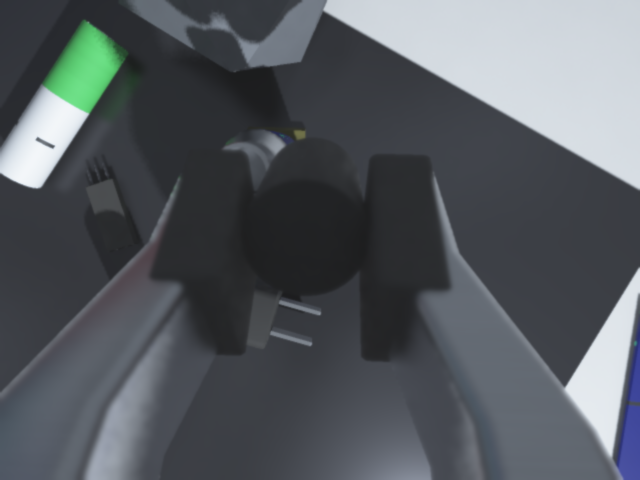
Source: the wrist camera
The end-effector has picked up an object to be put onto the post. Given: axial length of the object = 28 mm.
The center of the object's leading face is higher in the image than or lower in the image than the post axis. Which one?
Lower

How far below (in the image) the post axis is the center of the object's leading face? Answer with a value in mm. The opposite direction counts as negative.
+1.3

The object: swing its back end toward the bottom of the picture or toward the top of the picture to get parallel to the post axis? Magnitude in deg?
Up, 12°

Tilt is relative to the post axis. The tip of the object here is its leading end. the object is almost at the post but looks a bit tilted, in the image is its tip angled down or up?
its tip is angled up.
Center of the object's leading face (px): (313, 183)
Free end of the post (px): (241, 172)
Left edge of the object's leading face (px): (267, 183)
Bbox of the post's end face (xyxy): [211, 141, 271, 202]
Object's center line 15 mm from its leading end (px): (309, 209)
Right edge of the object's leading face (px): (359, 183)
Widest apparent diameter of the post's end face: 62 px
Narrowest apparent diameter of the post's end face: 59 px
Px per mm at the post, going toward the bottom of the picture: 4.3
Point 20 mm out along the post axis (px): (222, 180)
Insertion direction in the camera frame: [0.02, -0.21, 0.98]
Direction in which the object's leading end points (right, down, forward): [0.04, -0.42, 0.91]

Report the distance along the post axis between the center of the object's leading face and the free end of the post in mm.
Can't tell exactly from nearly end-on: about 4 to 16 mm. A look from the side would help.
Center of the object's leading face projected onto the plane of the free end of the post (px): (314, 178)
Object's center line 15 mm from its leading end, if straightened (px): (311, 191)
